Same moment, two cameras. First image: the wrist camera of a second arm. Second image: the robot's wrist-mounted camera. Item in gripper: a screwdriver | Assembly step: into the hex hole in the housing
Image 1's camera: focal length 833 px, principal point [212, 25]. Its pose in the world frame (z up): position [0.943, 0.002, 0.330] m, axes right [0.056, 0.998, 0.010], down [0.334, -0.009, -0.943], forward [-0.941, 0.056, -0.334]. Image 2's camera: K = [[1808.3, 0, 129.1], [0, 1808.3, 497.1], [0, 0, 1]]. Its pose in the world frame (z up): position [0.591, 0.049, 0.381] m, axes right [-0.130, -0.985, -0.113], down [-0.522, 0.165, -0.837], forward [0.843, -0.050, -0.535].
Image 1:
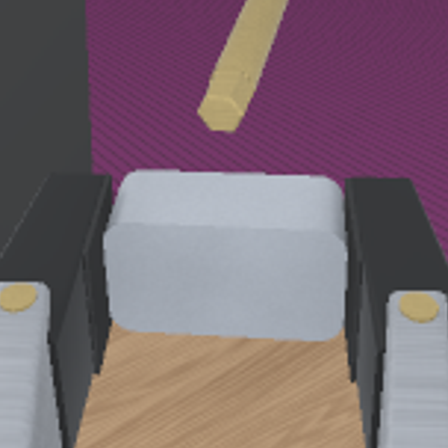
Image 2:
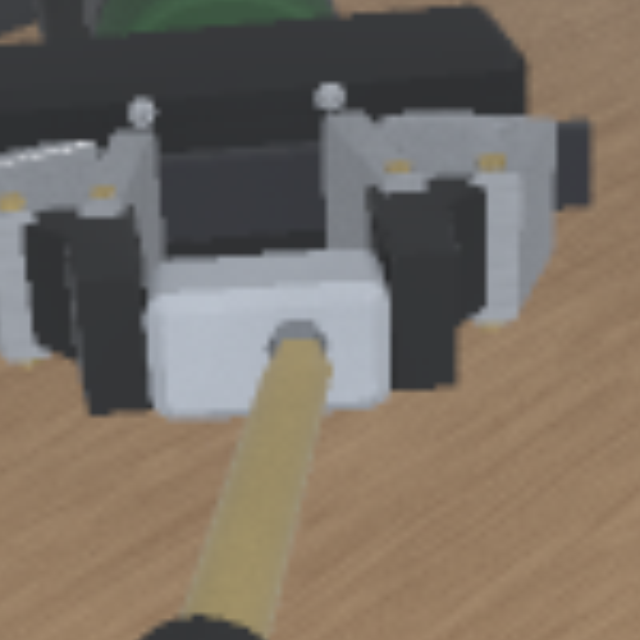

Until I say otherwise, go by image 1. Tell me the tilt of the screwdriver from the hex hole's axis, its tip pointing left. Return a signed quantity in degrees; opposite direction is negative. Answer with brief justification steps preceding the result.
Tip at [219, 115]
30 mm back along its center line: [252, 37]
If it were straight, that would be at [232, 45]
The difference has a component of 18.4 px right
At about 4.61 px/mm, that's 18.4 / 4.61 = 4.0 mm
Its tail end leans asin(4.0 / 30) = 8° that way, so its tip points left
Final answer: 8
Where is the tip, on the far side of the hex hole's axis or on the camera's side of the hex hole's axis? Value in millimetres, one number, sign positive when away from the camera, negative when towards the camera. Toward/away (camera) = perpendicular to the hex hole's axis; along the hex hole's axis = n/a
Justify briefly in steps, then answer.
Image 1: tip at [219, 115], hex hole at [207, 208]
Image 2: tip at [299, 365], hex hole at [297, 347]
Let g be the gap along the axis, d the offset away from image 1's camera, and s the offset to the right in image 1
s ≈ -0.6 mm
In image 1 it looks 16.9 mm out along the axis: 0.6 g - 0.8 d = 16.9
In image 2 it looks 2.5 mm out along the axis: 0.4 g + 0.91 d + 0.08 s = 2.5
Solving: g = 20.1 mm, d = -6.0 mm
Final answer: -6.0
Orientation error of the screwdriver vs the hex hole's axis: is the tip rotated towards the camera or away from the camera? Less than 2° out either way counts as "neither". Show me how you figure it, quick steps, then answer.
Tip at [219, 115]
30 mm back along its center line: [252, 37]
If it were straight, that would be at [232, 45]
The difference has a component of 12.2 px towards the camera
At about 4.19 px/mm, that's 12.2 / 4.19 = 2.9 mm
Its tail end leans asin(2.9 / 30) = 6° that way, so its tip points away from the camera
Final answer: Away
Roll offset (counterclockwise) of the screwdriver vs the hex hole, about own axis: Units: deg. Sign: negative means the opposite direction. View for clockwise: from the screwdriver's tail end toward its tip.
-4
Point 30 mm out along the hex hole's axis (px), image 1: [222, 116]
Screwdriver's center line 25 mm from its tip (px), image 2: [279, 435]
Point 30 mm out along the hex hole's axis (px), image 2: [308, 437]
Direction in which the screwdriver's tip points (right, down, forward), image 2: [0.18, -0.41, 0.89]
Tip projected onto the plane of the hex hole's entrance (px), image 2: [292, 309]
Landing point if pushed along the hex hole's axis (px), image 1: [208, 177]
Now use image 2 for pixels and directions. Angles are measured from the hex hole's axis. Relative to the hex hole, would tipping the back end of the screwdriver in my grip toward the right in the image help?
Yes
